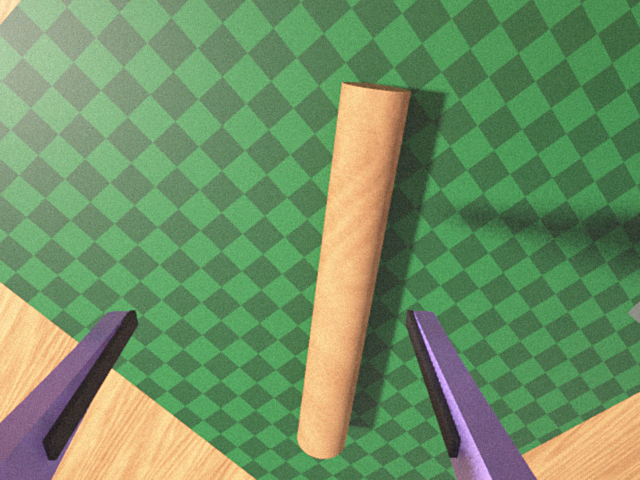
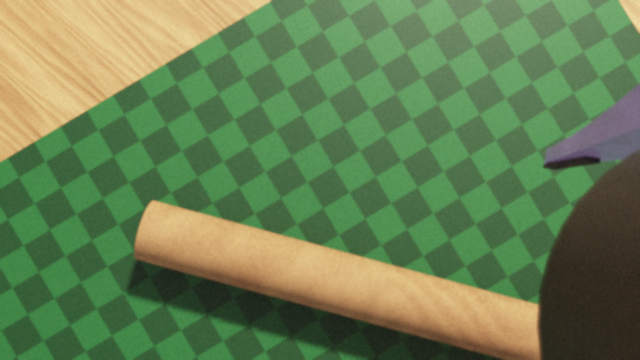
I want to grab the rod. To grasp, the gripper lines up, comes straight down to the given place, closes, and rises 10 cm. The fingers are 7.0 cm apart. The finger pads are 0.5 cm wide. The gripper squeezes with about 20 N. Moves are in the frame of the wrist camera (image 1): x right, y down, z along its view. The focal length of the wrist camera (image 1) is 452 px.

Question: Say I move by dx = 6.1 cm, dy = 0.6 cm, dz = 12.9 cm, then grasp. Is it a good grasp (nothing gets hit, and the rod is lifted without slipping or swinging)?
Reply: No

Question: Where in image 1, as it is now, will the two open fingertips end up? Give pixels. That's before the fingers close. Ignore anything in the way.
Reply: (344, 287) and (471, 287)
